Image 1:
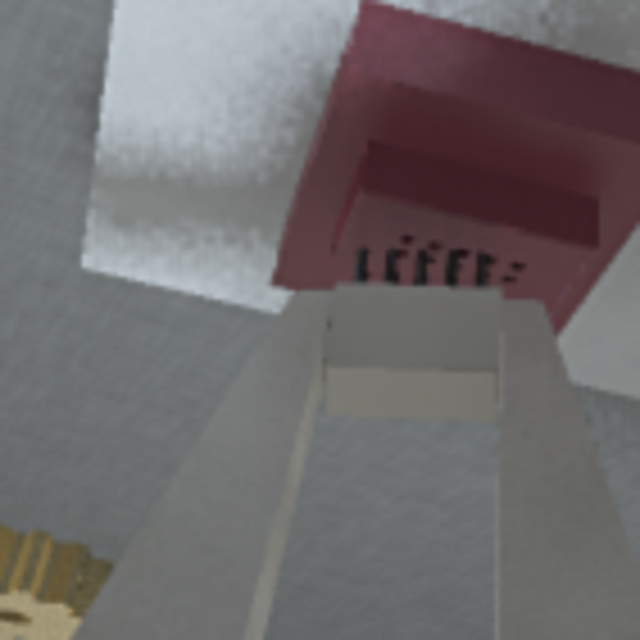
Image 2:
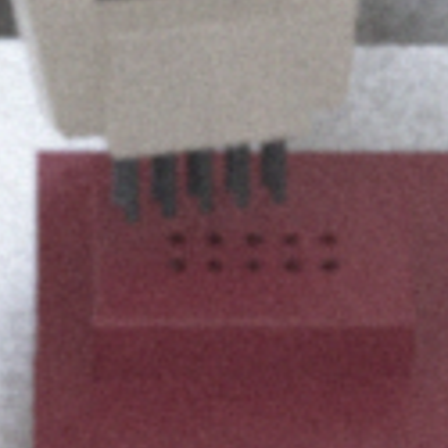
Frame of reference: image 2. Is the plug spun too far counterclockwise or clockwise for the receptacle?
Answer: Counterclockwise
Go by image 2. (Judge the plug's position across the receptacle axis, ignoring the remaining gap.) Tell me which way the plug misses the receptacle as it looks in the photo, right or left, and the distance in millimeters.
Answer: Left, 5 millimeters
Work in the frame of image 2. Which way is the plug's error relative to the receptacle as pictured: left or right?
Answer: Left
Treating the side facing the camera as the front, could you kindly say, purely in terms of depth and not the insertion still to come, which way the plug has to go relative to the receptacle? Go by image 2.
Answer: Toward the front
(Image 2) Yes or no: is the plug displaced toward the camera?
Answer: No
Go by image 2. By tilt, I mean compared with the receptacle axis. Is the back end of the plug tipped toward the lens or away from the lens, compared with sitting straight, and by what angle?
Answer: Away from the lens, 16°
